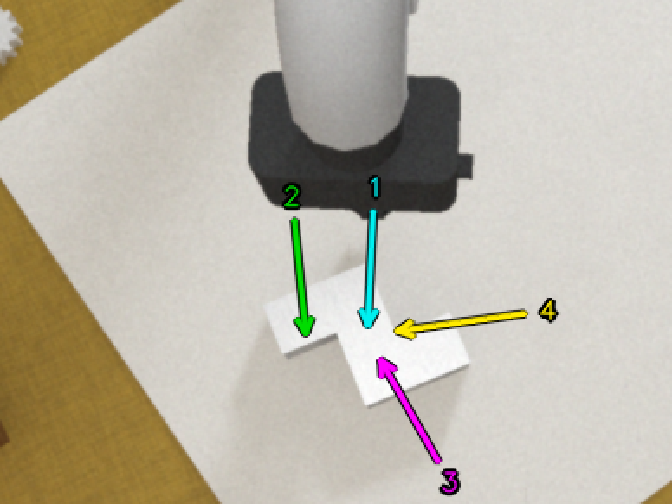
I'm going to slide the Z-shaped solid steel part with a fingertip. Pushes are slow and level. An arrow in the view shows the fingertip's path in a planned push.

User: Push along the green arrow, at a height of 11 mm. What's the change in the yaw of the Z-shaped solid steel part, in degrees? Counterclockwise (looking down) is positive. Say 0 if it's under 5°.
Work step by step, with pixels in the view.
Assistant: The push goes from (294, 220) to (305, 333).
In the view, it goes mostly down.
The center of mass is at (367, 336).
The push's line passes left of the center of mass.
Pushing down, left of the center of mass, turns it counterclockwise.
Answer: 22
